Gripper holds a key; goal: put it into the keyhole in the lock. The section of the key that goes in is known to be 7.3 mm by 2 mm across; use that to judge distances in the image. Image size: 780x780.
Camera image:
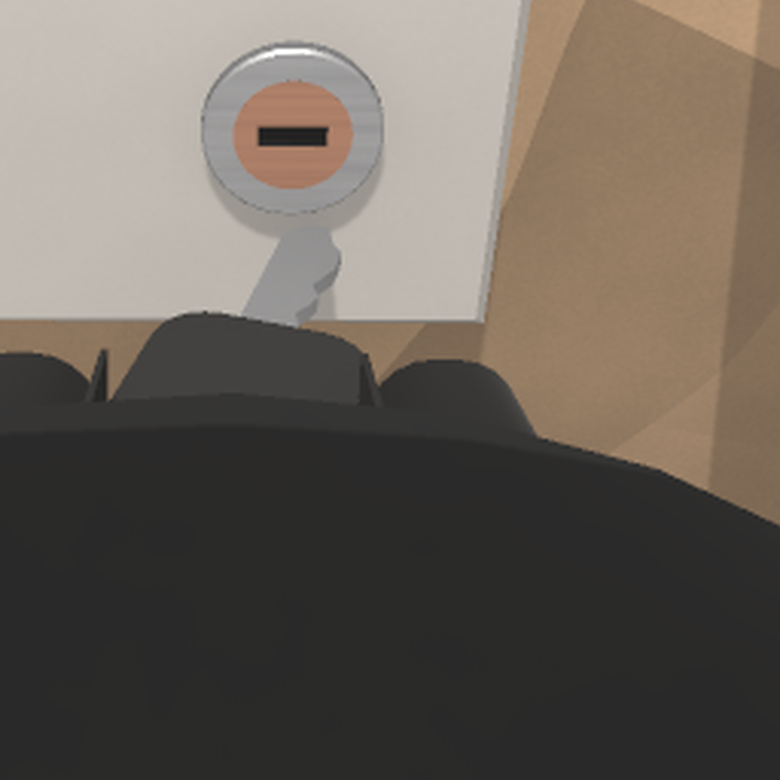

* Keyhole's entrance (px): (292, 136)
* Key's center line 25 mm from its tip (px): (259, 360)
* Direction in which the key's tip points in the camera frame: [0.29, -0.53, 0.80]
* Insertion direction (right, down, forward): [0.00, -0.55, 0.83]
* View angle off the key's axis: 33.3°
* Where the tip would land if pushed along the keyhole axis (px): (319, 226)
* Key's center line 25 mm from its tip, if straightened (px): (333, 367)
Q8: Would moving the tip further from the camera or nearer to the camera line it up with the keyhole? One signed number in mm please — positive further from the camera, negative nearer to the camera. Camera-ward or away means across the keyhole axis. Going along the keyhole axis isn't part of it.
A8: -11.9
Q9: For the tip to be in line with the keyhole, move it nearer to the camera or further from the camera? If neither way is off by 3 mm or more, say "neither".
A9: Nearer
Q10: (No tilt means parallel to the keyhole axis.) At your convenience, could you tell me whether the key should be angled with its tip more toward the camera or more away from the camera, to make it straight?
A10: Toward
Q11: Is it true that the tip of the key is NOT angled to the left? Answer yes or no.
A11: yes
